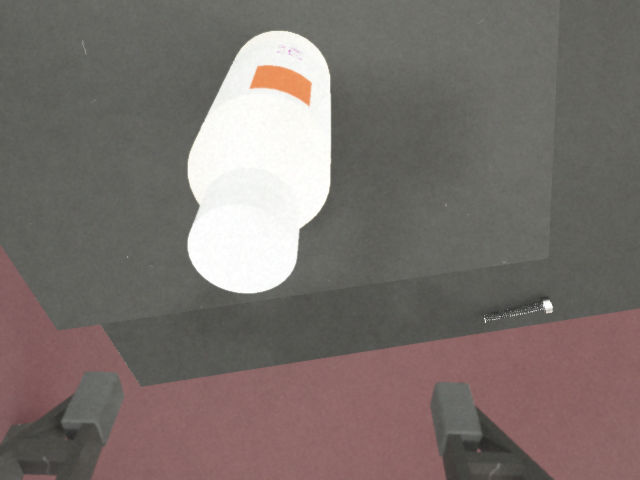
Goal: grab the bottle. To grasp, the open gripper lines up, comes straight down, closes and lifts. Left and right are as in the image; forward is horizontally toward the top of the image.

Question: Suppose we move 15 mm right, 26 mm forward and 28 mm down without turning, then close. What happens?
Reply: A finger catches its edge, and pushes it aside.

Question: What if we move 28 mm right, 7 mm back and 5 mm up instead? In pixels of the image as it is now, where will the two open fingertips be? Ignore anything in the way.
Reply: [222, 419] and [532, 428]

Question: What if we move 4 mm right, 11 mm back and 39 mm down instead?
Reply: [175, 317] and [421, 325]

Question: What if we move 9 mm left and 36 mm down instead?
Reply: [130, 297] and [388, 305]

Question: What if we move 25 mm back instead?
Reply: [139, 440] and [422, 449]

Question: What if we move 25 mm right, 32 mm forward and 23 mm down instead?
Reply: [214, 241] and [524, 250]

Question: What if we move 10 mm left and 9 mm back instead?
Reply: [93, 405] and [392, 414]
